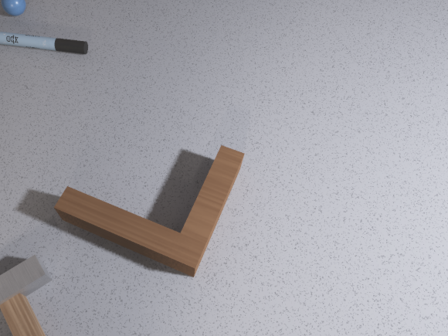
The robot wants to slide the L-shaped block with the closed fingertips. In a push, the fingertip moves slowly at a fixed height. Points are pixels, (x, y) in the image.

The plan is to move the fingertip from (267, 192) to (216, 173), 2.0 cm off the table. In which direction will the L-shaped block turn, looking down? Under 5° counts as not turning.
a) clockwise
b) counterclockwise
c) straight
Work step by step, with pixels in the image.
In the image, it goes mostly left.
The center of mass is at (165, 217).
The push's line passes above the center of mass.
Pushing left, above the center of mass, turns it counterclockwise.
Answer: b
